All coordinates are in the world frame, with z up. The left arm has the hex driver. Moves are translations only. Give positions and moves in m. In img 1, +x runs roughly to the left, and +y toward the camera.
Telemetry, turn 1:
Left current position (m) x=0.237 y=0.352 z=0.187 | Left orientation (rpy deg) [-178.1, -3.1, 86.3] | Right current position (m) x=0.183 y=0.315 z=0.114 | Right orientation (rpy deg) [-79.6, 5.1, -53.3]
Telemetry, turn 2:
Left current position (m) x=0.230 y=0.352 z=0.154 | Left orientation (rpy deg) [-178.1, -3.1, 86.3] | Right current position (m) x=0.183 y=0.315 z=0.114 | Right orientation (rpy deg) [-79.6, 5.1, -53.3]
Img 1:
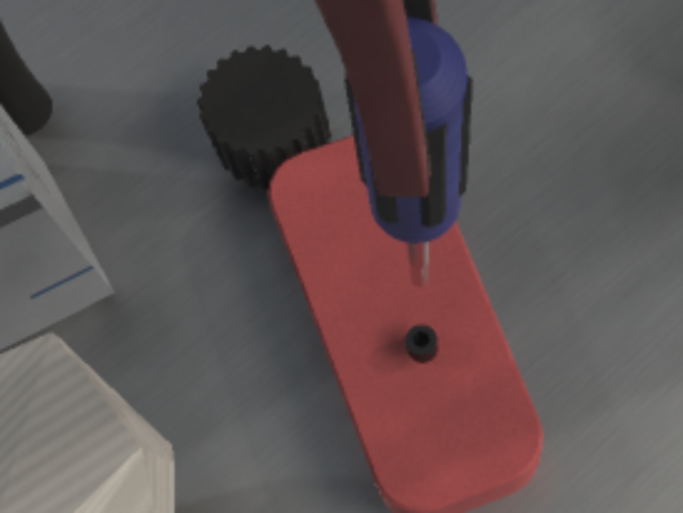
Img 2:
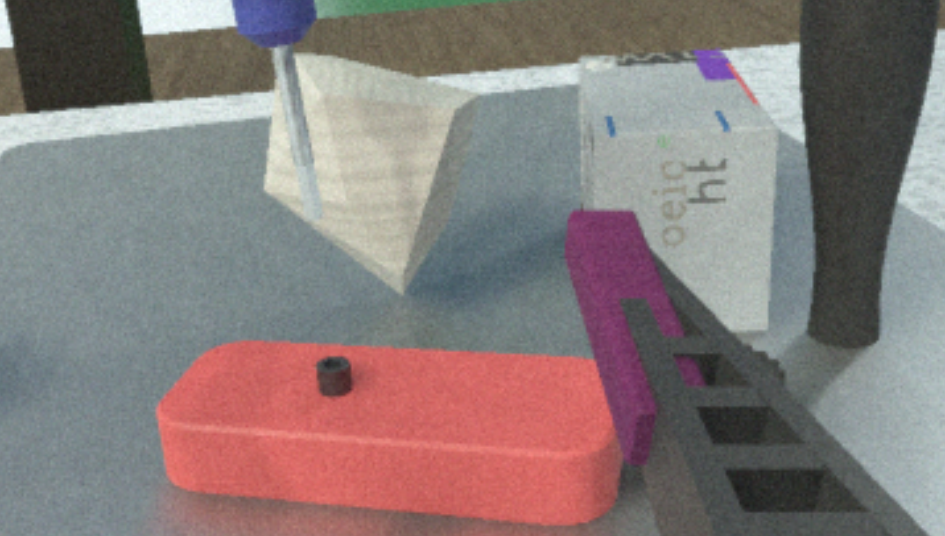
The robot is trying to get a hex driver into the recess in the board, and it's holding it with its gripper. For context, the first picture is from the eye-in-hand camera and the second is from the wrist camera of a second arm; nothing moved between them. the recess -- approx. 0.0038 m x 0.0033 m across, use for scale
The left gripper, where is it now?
x=0.230 y=0.352 z=0.154
